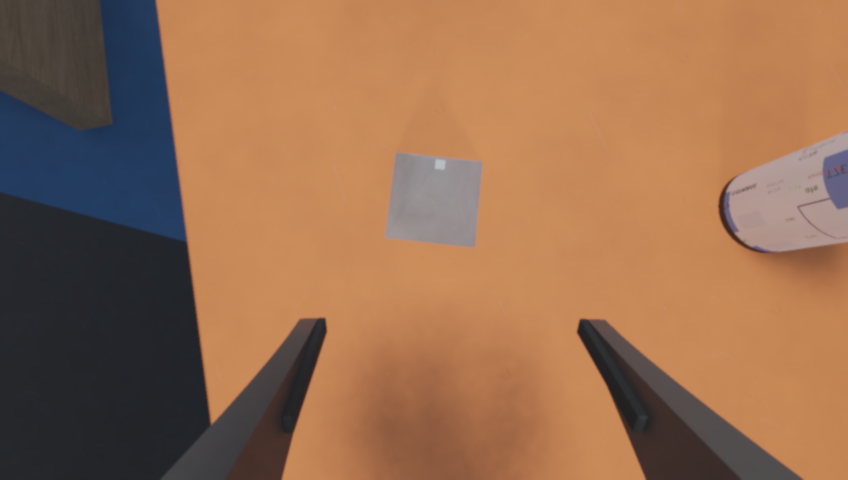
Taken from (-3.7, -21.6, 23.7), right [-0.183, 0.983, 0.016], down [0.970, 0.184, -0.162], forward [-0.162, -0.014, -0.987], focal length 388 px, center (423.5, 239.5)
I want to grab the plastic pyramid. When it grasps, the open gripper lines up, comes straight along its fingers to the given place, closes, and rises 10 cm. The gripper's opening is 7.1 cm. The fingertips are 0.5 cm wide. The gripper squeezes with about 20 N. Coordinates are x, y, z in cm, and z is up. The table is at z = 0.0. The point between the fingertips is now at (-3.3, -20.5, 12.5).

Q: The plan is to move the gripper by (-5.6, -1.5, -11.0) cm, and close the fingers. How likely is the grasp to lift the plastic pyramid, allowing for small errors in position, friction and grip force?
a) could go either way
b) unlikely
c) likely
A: c

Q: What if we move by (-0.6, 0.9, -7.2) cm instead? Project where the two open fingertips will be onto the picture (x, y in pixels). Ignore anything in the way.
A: (383, 306) and (535, 307)

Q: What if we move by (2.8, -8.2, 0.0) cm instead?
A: (10, 370) and (272, 370)
